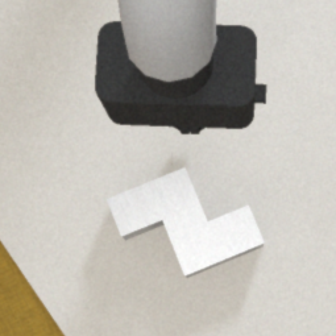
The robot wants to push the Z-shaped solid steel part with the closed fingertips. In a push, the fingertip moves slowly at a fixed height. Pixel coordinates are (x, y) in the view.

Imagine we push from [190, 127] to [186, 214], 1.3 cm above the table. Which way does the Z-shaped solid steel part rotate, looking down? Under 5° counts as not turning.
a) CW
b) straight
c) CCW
b
